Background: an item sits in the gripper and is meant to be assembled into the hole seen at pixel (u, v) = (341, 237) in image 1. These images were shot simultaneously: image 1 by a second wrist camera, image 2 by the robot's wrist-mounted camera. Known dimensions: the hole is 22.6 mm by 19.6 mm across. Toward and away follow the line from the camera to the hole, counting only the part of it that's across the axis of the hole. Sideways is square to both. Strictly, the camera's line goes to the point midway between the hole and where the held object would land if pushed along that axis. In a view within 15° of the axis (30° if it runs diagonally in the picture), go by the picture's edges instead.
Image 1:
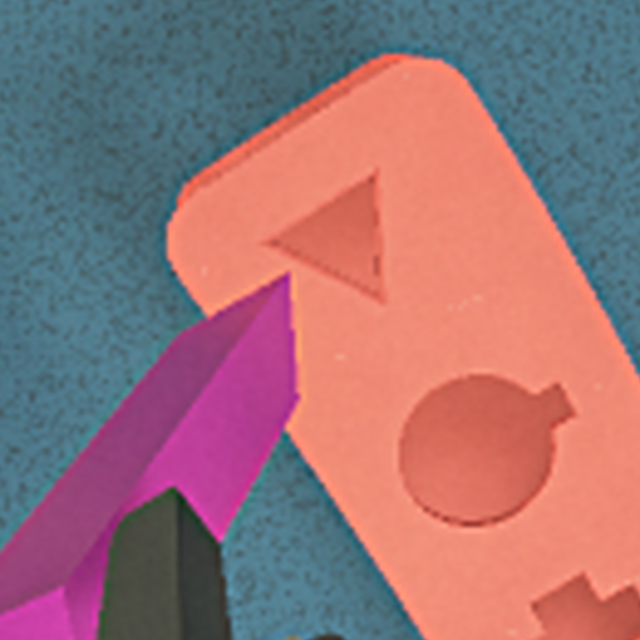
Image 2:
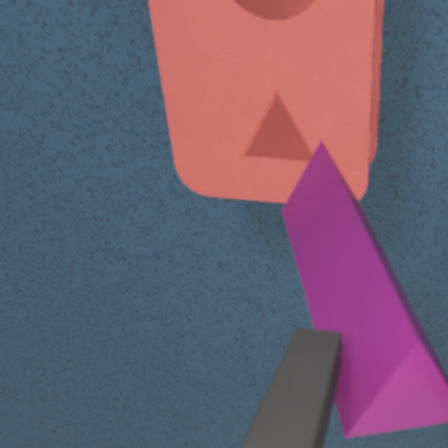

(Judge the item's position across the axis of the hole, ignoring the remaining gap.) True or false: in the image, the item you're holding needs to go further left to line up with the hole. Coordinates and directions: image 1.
False
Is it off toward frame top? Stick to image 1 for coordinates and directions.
No
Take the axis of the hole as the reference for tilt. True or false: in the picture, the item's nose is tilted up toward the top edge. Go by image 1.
True
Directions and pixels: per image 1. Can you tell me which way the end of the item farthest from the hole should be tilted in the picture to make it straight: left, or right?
Right
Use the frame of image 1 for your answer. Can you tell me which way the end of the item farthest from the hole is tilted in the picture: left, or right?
Left
